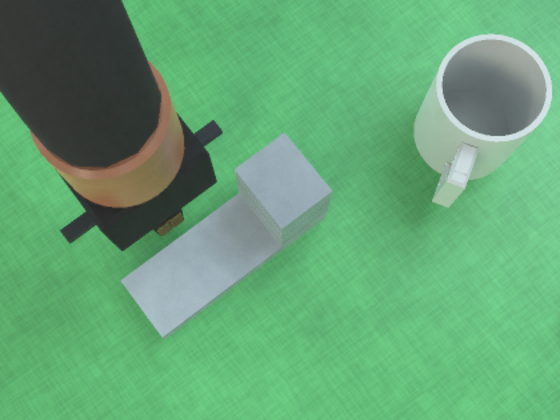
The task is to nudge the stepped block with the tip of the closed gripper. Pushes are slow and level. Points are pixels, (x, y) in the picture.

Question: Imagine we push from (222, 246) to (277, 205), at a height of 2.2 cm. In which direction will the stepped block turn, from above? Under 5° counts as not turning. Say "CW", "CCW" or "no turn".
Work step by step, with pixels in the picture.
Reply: In the picture, it goes mostly right.
The center of mass is at (254, 220).
The push's line passes through the center of mass.
Pushing right, through the center of mass, slides it with almost no turn.
Answer: no turn
